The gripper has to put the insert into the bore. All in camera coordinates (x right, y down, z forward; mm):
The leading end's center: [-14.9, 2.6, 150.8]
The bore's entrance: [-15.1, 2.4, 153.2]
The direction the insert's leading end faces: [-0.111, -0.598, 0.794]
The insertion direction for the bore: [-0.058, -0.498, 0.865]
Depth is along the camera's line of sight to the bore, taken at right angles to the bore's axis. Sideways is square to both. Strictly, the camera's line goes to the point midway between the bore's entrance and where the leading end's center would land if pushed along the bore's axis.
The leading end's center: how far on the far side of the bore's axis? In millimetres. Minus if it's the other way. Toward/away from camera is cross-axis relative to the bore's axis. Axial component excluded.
-1.0
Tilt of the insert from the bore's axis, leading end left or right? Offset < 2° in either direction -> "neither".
left
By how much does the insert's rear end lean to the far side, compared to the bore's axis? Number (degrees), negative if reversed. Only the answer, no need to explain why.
+7
